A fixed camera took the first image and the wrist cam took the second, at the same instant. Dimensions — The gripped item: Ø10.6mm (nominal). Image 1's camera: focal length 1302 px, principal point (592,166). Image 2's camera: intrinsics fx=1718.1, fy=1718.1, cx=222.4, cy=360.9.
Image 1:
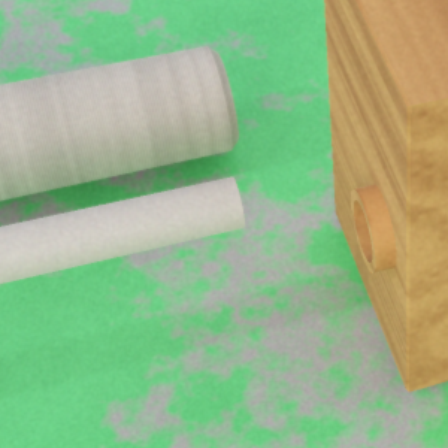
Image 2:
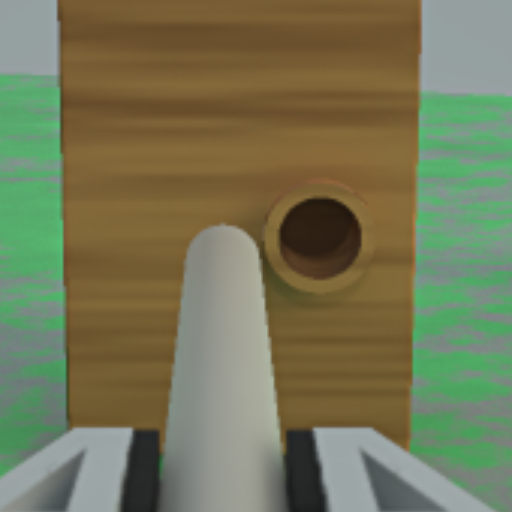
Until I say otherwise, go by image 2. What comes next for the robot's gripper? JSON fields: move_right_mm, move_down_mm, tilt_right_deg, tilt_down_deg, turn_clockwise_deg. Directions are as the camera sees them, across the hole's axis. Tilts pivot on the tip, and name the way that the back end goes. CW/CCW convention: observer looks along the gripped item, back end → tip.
{"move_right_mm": 15.1, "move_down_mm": 0.3, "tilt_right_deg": 0, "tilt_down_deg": 0, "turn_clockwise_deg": 0}
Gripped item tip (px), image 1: (238,202)
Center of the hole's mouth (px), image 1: (362,231)
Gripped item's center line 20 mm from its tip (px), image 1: (136,225)
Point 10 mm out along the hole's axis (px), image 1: (313,243)
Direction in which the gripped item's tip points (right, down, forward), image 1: [0.91, -0.21, 0.35]
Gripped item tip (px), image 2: (222,261)
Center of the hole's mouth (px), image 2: (320,238)
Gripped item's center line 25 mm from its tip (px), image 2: (222,296)
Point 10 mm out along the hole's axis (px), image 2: (323,249)
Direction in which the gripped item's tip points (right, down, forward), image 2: [0.00, -0.24, 0.97]
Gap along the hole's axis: 2.13 cm
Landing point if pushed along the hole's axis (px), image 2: (222,236)
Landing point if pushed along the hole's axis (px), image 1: (341,179)
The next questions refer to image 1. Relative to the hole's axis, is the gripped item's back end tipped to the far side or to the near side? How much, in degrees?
0 degrees
